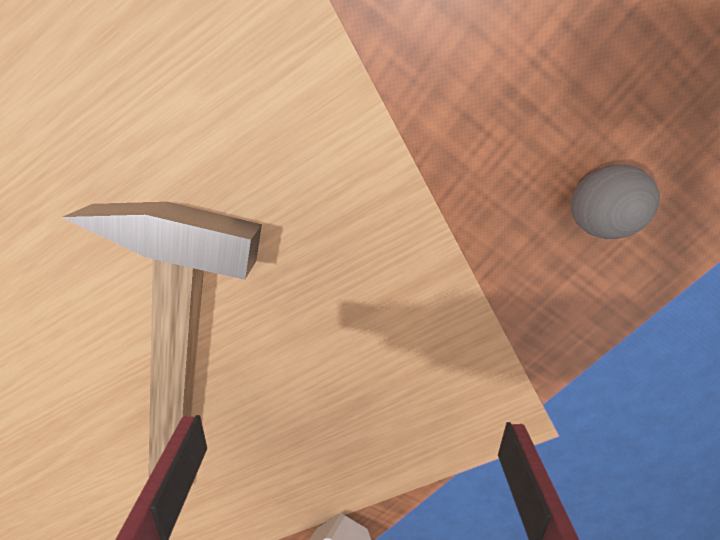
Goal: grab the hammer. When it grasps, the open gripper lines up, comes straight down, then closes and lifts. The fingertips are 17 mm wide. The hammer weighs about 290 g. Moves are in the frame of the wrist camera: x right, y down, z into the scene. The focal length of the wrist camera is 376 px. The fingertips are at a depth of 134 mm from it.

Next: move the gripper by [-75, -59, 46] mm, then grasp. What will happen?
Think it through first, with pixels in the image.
Open fingertips: [87, 267] and [308, 272]
Their height above the table: 26 mm
Way in: clear.
Between the pads: nothing. They close 4 mm short of it.
Answer: The fingers miss it, and close on air.
